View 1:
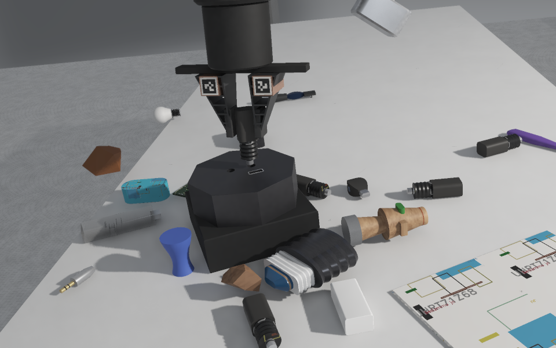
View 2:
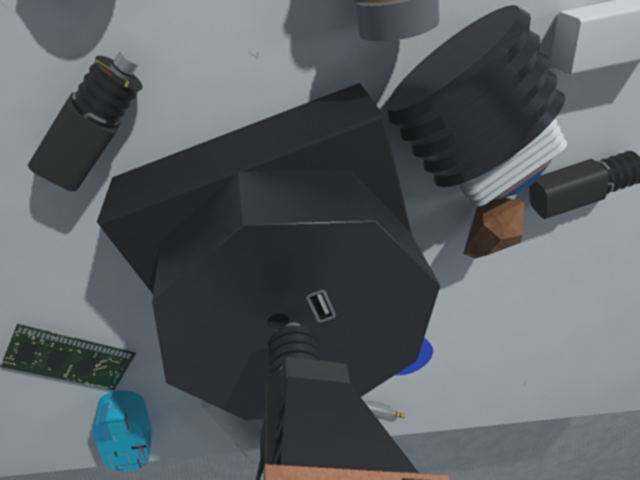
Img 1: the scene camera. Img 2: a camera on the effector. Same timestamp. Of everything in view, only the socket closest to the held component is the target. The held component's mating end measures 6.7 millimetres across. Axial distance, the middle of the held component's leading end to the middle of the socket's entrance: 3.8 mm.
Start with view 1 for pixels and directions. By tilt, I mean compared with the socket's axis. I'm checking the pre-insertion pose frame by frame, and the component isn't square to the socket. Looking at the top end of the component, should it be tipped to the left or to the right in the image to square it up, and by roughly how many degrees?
To the left, about 3°
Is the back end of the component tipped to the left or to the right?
right
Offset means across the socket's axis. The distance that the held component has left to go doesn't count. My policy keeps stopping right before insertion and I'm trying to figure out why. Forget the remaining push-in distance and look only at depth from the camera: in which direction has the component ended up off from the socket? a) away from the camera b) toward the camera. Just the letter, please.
b
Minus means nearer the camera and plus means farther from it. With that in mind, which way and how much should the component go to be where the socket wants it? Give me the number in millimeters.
+4.3 mm
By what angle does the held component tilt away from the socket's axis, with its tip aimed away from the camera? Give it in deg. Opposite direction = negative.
-4
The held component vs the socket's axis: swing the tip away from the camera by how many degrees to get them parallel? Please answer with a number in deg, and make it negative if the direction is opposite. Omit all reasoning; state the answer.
4
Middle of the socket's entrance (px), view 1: [251, 165]
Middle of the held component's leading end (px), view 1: [250, 163]
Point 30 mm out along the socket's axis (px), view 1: [246, 135]
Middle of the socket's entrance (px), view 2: [278, 322]
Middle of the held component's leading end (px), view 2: [292, 329]
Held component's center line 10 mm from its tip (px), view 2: [294, 352]
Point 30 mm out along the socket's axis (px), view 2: [289, 398]
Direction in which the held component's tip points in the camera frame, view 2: [-0.10, -0.56, 0.82]
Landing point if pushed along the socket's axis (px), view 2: [291, 321]
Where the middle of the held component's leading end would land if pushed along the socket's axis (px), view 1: [250, 167]
